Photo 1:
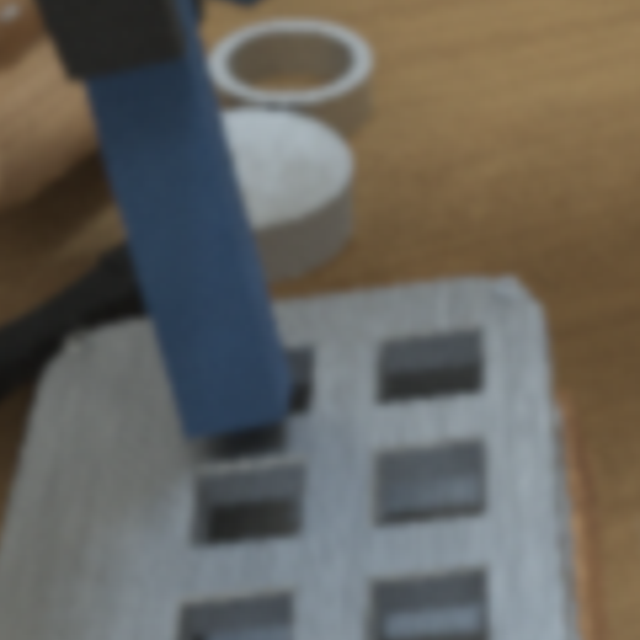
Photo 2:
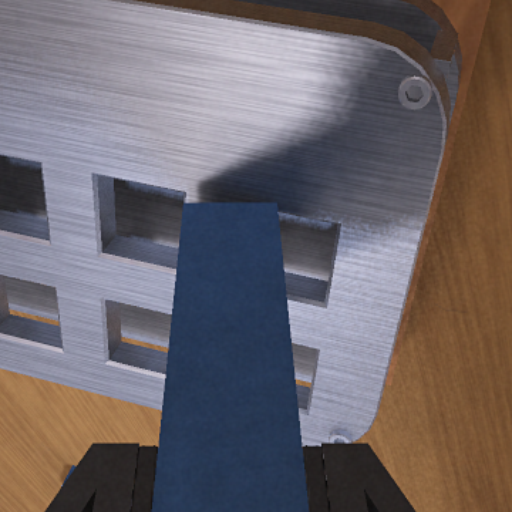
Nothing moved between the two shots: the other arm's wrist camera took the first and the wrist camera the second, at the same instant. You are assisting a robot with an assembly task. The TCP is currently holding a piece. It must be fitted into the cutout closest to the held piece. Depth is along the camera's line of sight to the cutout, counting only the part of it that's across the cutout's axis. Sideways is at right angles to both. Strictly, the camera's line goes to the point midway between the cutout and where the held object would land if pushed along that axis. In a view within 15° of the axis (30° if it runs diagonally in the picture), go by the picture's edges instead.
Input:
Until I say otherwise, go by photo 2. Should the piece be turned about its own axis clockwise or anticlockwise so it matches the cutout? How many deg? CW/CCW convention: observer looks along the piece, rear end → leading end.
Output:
clockwise, 4°
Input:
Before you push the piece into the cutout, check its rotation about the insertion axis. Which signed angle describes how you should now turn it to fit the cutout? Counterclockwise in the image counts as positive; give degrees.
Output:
-4°
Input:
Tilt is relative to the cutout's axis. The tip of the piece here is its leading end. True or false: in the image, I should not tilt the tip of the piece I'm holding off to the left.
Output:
True
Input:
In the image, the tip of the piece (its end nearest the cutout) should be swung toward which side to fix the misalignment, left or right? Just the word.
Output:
right
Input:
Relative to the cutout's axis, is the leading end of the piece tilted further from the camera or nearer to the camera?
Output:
further
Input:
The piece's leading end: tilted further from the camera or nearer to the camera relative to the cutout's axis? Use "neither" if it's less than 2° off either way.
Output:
further
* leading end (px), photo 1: [239, 410]
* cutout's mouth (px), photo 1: [261, 384]
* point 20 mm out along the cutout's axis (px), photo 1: [230, 275]
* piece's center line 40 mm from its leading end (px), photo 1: [166, 143]
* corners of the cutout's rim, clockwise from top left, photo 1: [216, 358], [313, 346], [307, 411], [206, 423]
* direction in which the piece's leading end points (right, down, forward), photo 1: [0.22, 0.91, 0.36]
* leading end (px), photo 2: [230, 244]
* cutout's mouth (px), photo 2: [284, 257]
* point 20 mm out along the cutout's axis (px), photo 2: [250, 330]
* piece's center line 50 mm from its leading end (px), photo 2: [230, 472]
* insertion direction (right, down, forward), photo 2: [0.29, -0.63, 0.72]
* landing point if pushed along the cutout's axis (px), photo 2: [234, 236]
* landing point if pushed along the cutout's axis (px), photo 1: [243, 423]
